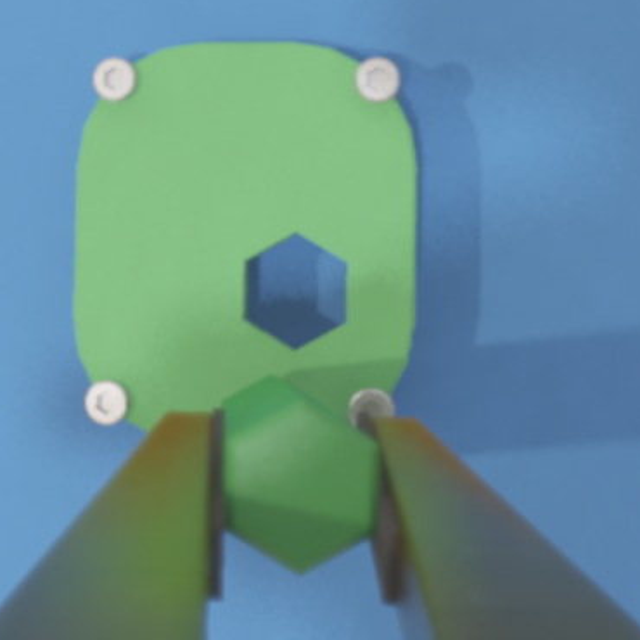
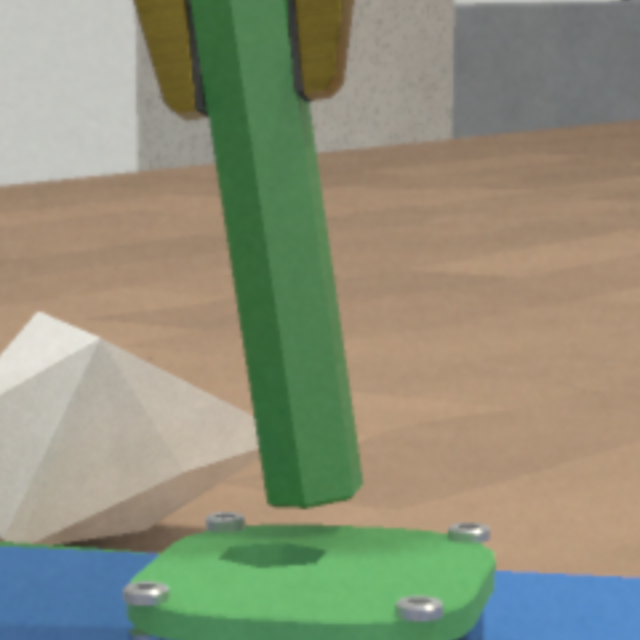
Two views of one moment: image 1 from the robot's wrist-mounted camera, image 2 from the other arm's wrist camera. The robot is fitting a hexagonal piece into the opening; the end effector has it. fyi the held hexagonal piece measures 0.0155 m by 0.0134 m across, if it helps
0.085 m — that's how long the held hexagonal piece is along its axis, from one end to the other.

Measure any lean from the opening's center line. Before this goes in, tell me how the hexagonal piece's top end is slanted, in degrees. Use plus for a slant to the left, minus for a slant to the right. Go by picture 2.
+8°

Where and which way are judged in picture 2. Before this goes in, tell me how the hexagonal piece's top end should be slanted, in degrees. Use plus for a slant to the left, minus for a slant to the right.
-8°

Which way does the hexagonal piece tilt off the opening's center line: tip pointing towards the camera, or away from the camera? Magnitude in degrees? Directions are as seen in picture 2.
1° towards

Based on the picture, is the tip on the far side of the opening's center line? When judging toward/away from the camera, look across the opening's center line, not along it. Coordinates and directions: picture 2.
yes

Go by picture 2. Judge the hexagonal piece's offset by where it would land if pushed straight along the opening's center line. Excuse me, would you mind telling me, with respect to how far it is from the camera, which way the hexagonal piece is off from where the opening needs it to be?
Too far from the camera

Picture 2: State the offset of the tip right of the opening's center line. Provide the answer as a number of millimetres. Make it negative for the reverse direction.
+6.4

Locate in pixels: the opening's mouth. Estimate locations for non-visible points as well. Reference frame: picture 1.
[294, 291]

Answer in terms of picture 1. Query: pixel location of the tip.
[270, 430]

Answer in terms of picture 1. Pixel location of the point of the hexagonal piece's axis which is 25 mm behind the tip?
[276, 442]

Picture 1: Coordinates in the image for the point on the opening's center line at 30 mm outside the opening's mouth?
[270, 290]

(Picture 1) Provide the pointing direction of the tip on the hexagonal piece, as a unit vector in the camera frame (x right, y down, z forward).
[0.02, 0.06, 1.00]

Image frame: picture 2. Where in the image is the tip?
[316, 498]

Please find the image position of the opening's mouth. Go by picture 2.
[272, 554]

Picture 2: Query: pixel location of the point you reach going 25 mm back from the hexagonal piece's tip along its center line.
[292, 336]

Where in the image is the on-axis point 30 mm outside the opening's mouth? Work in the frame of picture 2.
[272, 349]

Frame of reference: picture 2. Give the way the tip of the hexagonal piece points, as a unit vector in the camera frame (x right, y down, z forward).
[0.17, 0.96, 0.21]

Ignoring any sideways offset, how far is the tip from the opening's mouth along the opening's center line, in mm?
4.5 mm

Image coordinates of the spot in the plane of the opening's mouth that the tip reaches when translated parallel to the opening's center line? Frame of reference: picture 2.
[316, 527]

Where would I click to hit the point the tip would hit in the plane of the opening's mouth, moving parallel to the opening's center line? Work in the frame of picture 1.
[273, 427]

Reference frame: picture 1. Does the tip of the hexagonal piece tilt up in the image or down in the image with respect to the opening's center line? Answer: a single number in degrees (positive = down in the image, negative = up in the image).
+1

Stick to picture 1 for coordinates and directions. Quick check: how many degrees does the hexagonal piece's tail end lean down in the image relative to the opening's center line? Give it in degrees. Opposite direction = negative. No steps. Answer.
-1

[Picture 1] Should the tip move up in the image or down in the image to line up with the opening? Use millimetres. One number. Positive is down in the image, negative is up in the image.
-18.9

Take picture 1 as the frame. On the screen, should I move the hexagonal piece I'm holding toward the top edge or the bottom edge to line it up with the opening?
top
